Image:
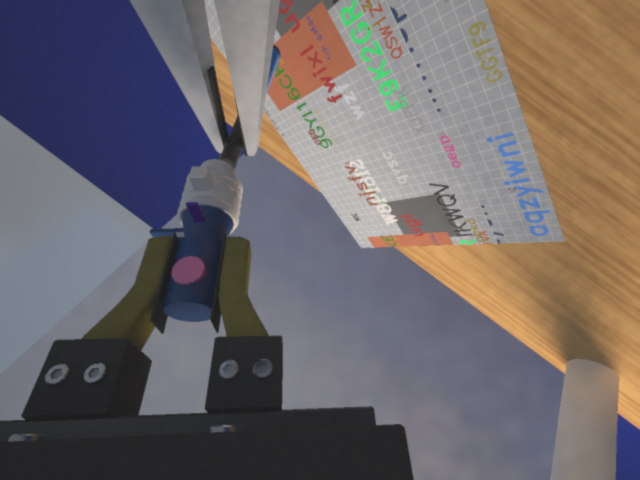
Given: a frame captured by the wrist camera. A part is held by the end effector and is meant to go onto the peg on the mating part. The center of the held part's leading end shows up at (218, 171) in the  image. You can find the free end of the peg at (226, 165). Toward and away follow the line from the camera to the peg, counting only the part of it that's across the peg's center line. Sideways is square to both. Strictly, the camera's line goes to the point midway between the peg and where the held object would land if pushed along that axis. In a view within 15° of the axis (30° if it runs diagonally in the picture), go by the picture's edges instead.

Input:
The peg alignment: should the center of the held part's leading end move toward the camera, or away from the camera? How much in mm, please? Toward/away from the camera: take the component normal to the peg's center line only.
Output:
away, 9.9 mm

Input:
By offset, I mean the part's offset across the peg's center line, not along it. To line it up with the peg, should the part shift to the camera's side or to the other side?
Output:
the other side

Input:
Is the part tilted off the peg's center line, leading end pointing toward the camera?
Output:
no

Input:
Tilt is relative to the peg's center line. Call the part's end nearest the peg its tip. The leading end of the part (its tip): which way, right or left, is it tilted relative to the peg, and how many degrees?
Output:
Left, 8°

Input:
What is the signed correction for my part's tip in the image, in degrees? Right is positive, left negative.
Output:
8°

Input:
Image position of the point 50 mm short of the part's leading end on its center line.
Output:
(195, 282)

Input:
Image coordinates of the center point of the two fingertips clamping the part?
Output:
(203, 242)

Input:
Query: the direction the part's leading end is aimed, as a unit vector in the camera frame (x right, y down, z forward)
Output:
[-0.05, -0.80, 0.60]

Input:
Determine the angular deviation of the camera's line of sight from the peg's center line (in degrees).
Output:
48°

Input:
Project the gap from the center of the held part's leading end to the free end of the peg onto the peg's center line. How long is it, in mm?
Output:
14.2 mm

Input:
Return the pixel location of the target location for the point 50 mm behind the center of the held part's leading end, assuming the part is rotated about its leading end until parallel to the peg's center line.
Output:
(171, 283)

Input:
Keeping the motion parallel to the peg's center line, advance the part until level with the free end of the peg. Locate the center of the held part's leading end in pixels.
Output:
(227, 148)
